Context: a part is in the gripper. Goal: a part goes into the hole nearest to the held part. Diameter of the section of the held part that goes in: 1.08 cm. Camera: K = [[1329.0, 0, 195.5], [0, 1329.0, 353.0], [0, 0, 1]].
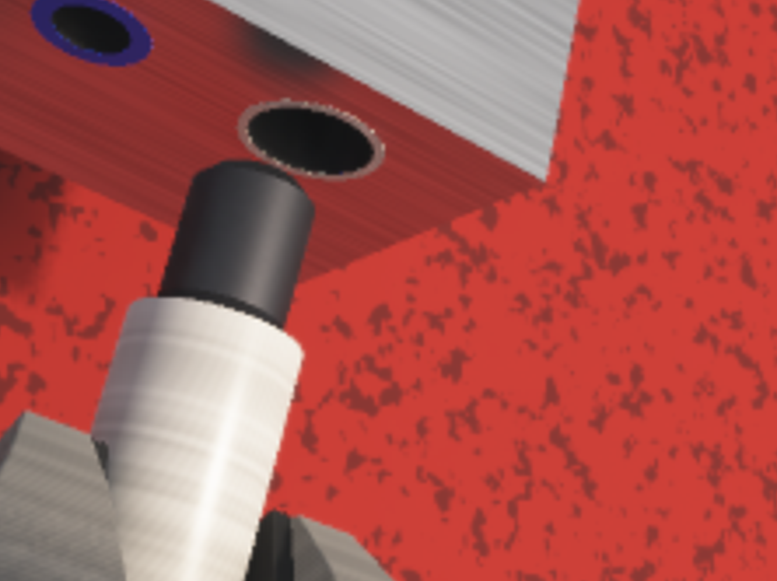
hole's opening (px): (310, 141)
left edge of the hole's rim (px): (247, 126)
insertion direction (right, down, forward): [0.24, -0.92, 0.32]
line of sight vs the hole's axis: 62°
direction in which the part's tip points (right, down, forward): [0.26, -0.92, 0.28]
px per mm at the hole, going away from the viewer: 5.5
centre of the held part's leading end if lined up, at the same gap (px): (294, 203)
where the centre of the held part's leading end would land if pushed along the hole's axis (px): (274, 118)
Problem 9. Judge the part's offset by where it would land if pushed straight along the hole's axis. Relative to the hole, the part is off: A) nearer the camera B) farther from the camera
A
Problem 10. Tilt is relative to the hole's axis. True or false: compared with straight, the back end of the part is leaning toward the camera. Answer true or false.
false
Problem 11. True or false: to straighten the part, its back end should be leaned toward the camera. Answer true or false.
true
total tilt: 2°
